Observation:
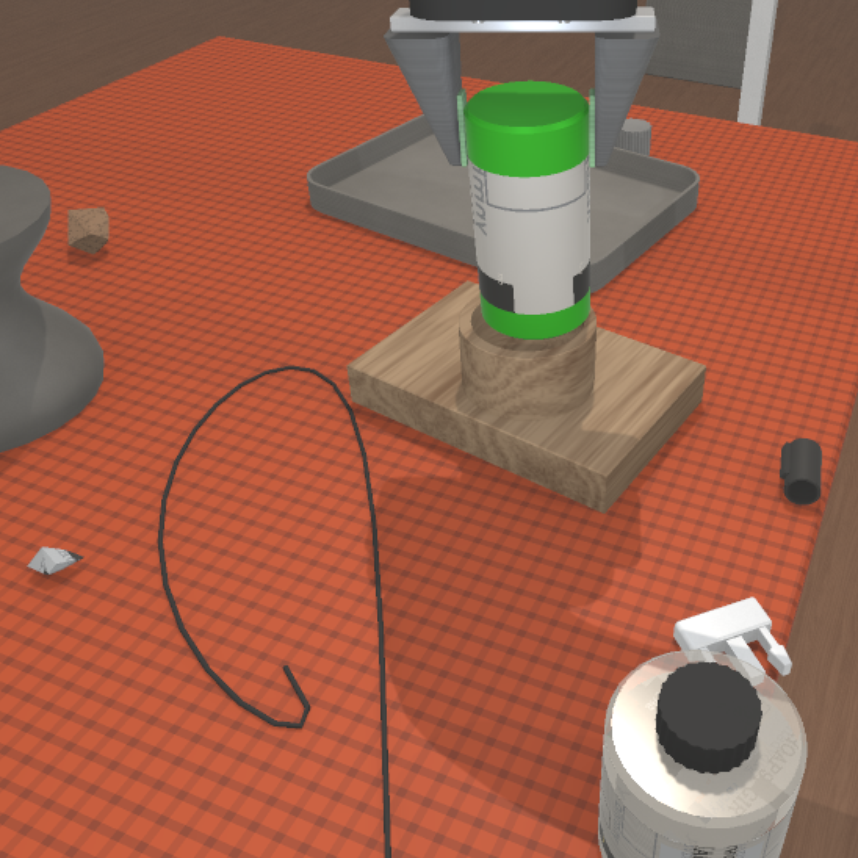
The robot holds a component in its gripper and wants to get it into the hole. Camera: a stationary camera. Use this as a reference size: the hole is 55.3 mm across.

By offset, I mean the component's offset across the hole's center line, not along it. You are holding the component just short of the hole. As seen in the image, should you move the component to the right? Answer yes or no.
No
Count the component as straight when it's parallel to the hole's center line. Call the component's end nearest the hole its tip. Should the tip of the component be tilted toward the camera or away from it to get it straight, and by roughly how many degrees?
Toward the camera, 2°
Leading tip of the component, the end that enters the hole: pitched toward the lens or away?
Away
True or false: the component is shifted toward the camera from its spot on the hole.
False
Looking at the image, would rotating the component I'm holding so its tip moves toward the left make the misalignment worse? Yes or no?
No
